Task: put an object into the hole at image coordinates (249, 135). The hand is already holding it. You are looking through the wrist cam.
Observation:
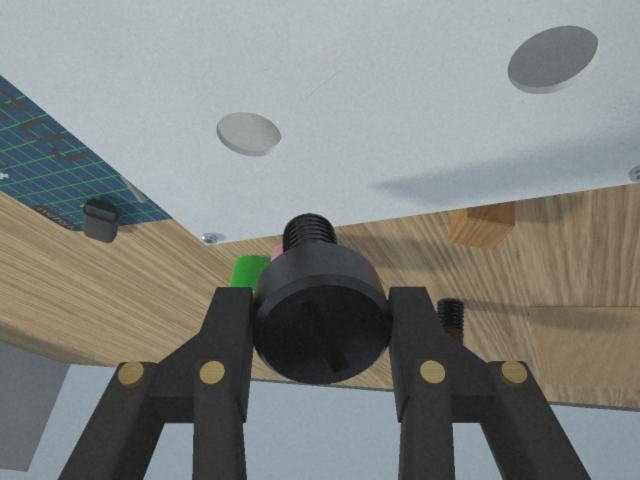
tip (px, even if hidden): [308, 236]
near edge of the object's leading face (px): [311, 213]
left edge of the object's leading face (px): [284, 233]
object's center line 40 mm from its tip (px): [322, 323]
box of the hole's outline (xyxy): [216, 112, 281, 156]
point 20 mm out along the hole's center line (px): [236, 200]
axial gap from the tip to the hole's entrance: 12.3 mm
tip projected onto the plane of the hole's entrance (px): [312, 201]
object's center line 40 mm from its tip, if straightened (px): [294, 373]
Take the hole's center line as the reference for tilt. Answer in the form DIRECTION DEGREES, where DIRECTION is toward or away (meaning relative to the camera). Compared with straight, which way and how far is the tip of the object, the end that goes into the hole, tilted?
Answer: away 32
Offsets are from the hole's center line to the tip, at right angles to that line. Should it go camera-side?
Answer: Yes.
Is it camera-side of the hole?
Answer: No.
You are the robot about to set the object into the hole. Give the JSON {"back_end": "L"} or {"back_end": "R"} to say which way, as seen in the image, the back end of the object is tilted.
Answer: {"back_end": "R"}
